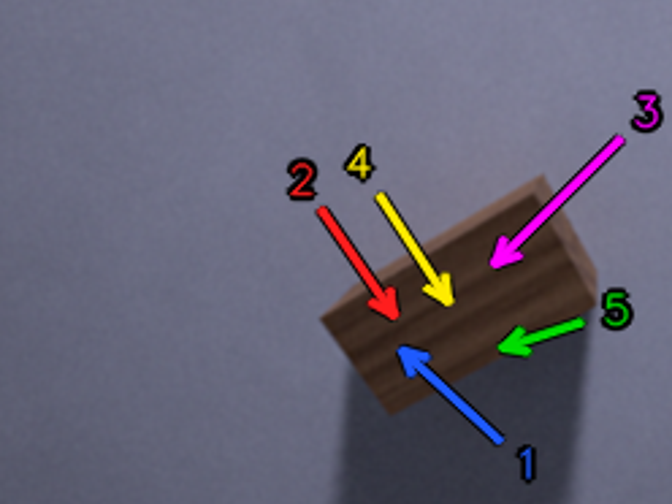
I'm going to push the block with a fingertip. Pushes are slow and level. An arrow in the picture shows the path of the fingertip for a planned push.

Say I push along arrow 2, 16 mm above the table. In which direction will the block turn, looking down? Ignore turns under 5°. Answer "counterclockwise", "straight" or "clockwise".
counterclockwise
